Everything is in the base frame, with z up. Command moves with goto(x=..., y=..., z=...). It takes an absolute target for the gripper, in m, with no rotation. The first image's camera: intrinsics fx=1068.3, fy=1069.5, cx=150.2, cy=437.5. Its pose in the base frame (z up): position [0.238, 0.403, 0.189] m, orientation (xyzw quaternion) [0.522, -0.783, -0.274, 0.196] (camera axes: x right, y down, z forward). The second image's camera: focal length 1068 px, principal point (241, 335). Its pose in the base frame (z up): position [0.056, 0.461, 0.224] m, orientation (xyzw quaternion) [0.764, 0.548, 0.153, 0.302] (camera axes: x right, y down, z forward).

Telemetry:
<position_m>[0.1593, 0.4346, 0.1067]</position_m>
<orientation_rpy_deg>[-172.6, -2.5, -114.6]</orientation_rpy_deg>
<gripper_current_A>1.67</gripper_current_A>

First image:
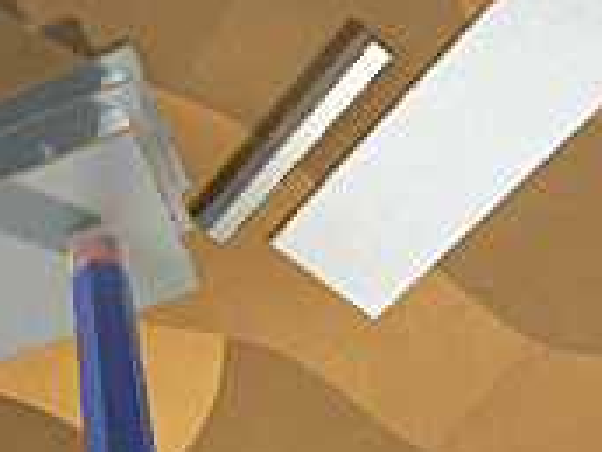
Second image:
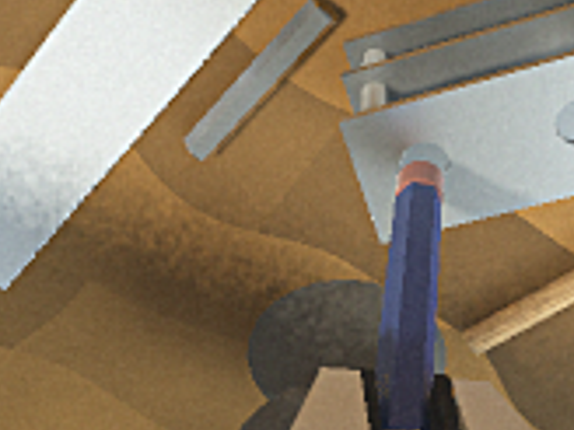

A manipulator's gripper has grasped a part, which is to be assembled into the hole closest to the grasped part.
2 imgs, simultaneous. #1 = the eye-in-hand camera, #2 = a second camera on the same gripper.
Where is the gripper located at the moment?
[0.1593, 0.4346, 0.1067]
